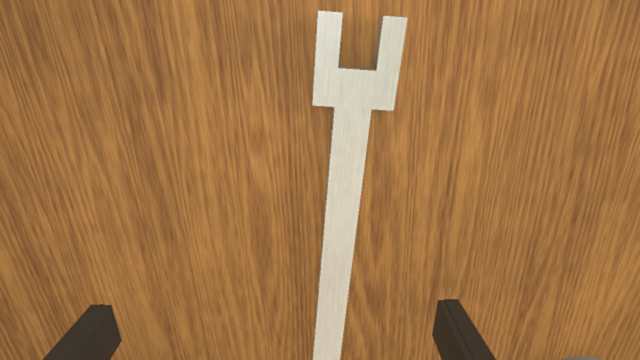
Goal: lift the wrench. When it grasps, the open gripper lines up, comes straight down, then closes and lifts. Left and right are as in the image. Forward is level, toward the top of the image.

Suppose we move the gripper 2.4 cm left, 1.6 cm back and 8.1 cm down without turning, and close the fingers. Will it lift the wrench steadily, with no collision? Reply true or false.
false
